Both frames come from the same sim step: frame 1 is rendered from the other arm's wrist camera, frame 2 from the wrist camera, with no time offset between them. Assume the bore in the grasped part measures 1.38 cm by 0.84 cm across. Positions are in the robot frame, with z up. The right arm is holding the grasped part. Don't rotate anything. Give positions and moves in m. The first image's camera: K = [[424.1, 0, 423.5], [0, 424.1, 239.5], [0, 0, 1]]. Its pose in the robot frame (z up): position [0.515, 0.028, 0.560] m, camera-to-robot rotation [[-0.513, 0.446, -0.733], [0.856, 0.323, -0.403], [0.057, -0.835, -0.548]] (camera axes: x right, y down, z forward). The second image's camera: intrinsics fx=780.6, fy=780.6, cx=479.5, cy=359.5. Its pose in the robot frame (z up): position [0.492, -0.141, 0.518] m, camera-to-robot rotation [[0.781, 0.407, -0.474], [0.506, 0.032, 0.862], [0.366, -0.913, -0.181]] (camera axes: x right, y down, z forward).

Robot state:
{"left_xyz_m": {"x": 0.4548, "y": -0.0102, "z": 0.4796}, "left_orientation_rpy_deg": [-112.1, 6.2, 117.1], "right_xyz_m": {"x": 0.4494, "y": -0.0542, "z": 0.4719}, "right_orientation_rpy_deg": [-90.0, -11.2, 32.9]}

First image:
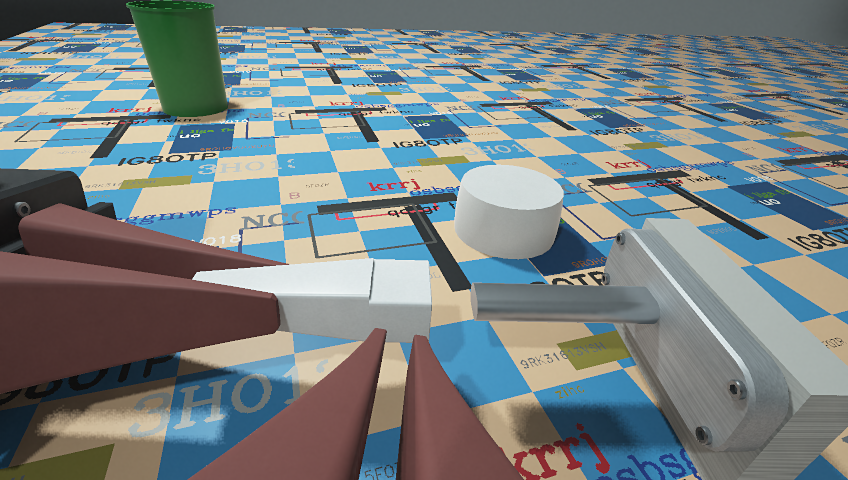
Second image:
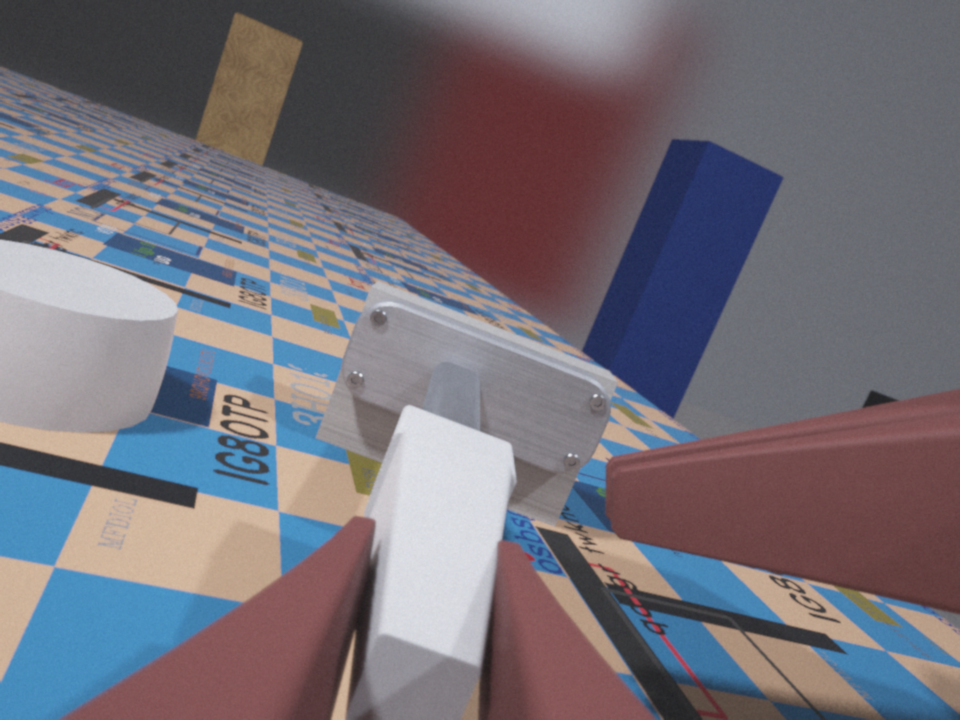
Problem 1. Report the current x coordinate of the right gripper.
0.4494
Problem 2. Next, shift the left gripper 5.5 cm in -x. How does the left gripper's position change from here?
{"x": -0.0550, "y": 0.0000, "z": 0.0000}
